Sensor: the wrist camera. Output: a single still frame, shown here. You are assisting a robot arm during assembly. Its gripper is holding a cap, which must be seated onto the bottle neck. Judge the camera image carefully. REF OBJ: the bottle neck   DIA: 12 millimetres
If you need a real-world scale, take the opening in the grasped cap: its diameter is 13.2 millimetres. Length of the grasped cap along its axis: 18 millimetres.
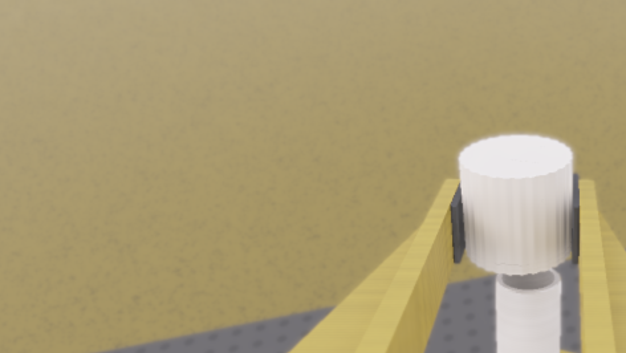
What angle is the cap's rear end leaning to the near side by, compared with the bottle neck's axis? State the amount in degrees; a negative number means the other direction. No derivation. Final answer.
5
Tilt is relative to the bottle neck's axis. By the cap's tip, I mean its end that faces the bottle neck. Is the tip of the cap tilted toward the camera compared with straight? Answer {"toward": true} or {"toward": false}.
{"toward": false}
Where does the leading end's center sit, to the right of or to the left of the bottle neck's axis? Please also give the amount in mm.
left, 1.6 mm
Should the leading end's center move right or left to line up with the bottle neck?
right
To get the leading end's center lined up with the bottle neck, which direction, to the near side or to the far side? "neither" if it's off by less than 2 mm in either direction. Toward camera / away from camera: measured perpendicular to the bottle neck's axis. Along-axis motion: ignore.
neither
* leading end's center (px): (519, 247)
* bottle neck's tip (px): (528, 277)
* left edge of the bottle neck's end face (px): (495, 277)
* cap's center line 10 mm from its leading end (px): (517, 197)
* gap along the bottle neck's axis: 6.5 mm
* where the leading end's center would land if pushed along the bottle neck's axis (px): (519, 279)
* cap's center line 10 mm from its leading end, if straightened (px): (519, 195)
